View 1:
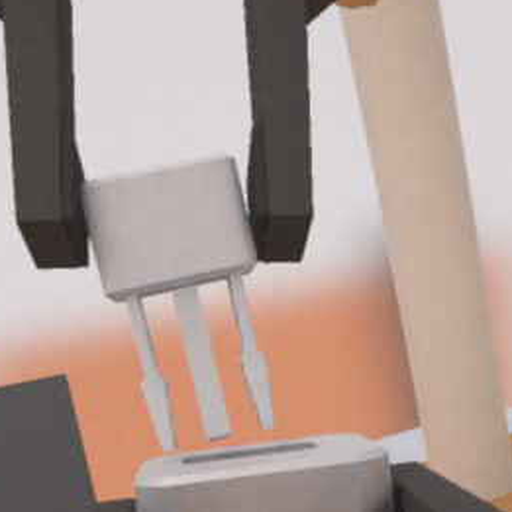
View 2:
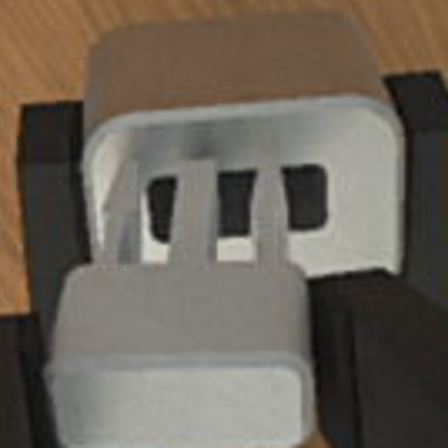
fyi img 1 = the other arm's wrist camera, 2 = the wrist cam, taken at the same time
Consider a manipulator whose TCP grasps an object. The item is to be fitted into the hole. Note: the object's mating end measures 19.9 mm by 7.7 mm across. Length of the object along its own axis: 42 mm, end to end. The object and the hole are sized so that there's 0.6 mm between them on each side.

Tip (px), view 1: (219, 436)
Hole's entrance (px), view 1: (249, 452)
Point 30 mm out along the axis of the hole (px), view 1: (226, 257)
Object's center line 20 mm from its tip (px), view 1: (189, 313)
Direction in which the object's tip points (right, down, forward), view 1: [0.22, 0.96, 0.15]
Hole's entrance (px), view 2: (238, 204)
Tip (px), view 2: (200, 188)
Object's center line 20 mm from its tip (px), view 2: (190, 280)
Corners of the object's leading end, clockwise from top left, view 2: (118, 160), (278, 155), (280, 215), (125, 220)
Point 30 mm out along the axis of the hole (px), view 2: (263, 349)
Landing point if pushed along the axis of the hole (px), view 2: (199, 177)
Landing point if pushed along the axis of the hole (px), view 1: (221, 453)
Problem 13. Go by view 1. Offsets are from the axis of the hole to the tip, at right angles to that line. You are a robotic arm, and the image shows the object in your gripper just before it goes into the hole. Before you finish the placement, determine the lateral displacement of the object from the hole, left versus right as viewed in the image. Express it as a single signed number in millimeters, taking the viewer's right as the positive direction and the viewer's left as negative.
-4.5 mm
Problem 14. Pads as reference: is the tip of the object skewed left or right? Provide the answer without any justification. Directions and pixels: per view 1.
Right
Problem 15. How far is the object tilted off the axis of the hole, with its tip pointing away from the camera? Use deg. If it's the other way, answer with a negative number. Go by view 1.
0
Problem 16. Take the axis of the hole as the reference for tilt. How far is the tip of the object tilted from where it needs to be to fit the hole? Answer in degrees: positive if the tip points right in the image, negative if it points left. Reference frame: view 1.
+6°
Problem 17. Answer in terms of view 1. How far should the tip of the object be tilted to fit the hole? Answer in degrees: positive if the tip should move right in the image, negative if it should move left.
-6°
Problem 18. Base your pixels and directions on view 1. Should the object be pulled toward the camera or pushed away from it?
pulled
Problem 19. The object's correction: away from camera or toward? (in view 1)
Toward the camera.
